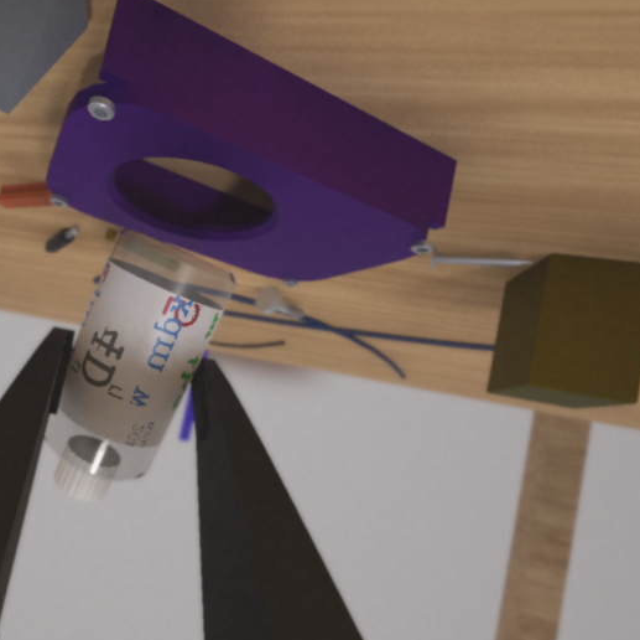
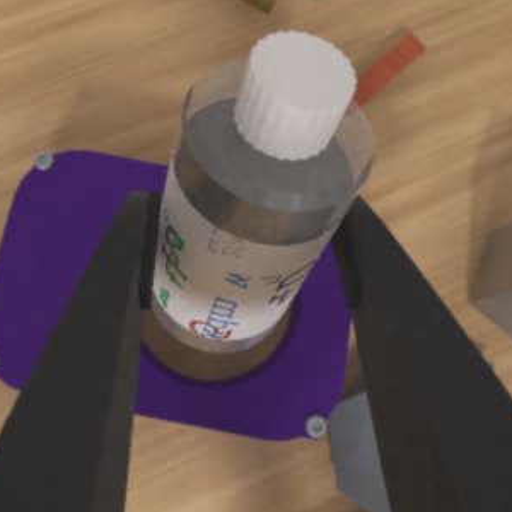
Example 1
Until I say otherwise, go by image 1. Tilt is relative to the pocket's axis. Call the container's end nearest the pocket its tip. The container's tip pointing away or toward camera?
toward
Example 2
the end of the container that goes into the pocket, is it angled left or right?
right
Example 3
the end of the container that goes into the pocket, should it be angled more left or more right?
left
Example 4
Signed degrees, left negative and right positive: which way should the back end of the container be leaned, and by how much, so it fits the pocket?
+11°
